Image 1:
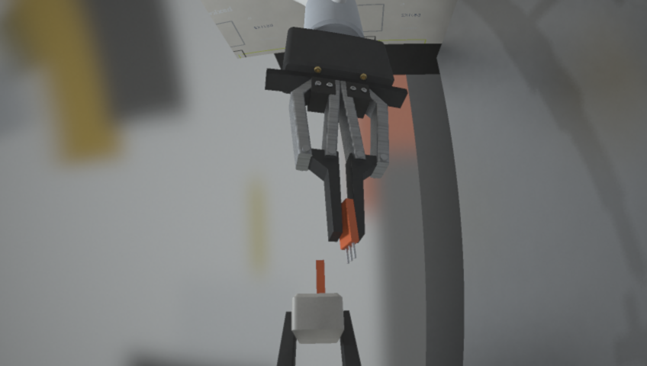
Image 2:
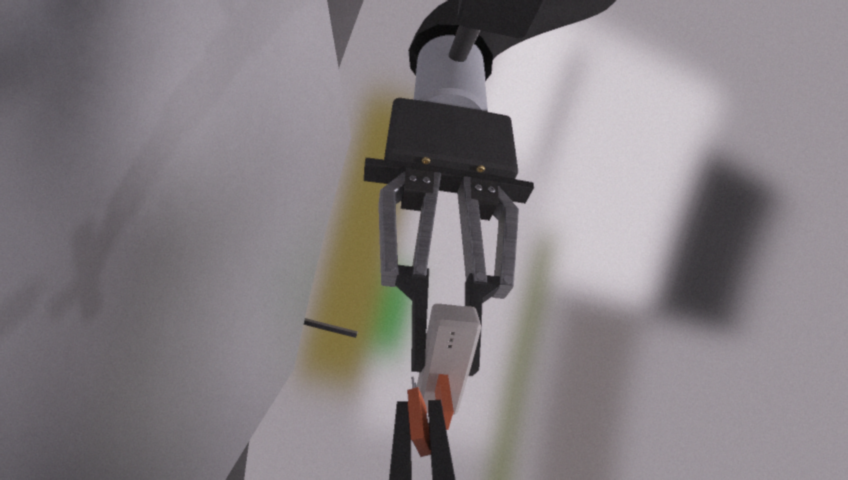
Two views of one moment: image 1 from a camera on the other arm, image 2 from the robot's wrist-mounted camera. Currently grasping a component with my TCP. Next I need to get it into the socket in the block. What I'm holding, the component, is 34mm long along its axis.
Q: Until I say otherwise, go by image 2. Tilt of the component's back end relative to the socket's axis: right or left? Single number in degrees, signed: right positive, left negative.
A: +2
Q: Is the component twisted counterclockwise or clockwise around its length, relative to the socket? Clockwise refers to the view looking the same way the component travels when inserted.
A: Counterclockwise
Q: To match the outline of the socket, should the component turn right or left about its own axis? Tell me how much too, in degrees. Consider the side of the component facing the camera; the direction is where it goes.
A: Right, 25 deg
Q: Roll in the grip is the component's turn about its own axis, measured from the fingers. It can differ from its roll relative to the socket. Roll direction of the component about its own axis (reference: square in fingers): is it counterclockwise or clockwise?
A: Counterclockwise
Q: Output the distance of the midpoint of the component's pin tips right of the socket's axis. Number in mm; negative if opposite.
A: -17.3
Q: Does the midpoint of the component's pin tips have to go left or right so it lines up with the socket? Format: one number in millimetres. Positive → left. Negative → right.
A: -17.3
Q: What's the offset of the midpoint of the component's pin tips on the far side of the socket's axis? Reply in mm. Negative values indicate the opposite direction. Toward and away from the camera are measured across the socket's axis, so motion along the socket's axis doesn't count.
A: +4.9
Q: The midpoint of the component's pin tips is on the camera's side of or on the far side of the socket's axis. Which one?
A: Far side
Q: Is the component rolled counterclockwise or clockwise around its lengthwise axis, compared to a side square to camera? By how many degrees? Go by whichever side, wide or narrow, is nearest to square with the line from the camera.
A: Counterclockwise, 12 deg
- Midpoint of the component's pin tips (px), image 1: (351, 260)
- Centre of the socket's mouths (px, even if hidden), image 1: (321, 297)
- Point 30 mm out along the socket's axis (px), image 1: (320, 237)
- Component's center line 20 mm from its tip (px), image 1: (347, 225)
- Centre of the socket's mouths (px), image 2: (451, 340)
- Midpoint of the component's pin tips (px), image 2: (415, 383)
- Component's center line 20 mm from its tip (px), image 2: (418, 419)
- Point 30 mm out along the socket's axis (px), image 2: (459, 384)
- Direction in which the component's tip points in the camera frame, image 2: [-0.08, -0.42, 0.90]
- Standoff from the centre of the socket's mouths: 20.7 mm
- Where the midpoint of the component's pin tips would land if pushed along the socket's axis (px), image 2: (413, 353)
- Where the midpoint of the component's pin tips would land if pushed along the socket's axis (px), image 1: (354, 300)
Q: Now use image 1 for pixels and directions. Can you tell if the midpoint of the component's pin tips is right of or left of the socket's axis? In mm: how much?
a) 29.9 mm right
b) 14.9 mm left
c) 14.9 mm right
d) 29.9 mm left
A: c
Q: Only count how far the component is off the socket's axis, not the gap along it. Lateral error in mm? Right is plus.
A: 14.9 mm
